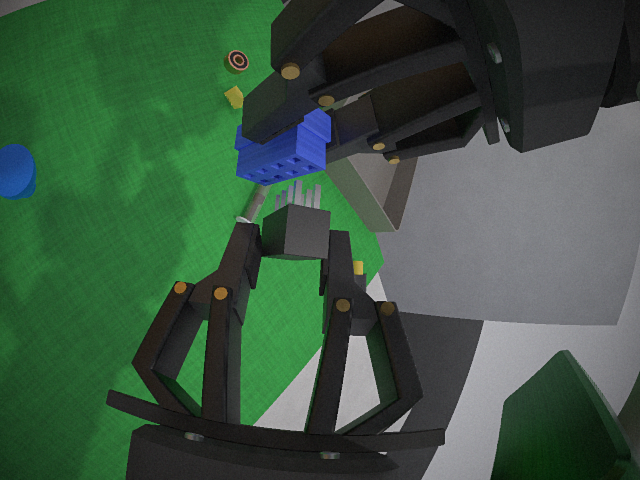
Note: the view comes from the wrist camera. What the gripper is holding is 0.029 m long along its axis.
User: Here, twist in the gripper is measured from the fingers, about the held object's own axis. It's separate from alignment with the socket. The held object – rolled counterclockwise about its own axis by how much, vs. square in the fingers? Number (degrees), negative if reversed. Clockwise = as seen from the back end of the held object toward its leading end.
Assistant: -25
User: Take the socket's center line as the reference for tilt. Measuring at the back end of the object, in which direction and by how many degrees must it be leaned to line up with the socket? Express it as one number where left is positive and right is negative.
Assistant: -3°
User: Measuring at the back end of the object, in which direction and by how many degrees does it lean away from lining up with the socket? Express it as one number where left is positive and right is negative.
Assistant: +3°
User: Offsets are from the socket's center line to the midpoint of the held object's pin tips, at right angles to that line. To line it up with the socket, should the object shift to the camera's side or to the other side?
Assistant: the camera's side
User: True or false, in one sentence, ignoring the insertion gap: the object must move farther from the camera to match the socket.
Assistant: False, it must not move farther from the camera.
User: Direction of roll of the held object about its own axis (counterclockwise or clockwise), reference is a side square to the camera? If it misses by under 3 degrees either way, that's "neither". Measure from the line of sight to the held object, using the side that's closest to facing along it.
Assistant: Clockwise
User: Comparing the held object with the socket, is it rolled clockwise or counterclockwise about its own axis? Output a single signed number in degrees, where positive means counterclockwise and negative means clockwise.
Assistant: +26
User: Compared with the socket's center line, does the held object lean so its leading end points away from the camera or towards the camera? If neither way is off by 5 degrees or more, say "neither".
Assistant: neither
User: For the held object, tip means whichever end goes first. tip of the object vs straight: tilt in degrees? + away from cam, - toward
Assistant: -2°
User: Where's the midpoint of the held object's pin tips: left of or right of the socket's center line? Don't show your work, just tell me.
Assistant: Right
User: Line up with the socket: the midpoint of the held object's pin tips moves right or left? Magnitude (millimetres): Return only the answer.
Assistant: Left, 8 mm
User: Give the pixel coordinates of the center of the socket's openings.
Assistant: (278, 172)
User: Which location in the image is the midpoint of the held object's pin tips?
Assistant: (296, 190)
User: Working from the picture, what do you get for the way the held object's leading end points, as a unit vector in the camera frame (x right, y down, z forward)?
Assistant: [0.08, -0.99, 0.15]
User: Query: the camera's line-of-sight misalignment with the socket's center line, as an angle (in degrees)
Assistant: 68 degrees
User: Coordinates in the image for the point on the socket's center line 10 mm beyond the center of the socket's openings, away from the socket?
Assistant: (276, 197)
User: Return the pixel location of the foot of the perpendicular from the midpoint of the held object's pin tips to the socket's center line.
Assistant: (277, 178)
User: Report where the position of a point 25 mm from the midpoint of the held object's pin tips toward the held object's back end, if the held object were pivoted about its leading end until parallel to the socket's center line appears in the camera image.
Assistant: (293, 249)
